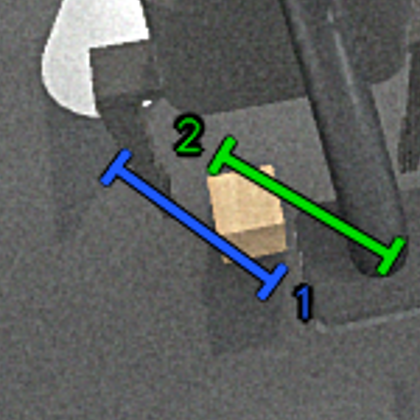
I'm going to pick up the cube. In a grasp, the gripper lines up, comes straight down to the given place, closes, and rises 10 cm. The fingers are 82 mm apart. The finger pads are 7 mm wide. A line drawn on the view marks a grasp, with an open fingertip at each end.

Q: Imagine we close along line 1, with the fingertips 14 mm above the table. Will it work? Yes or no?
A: No
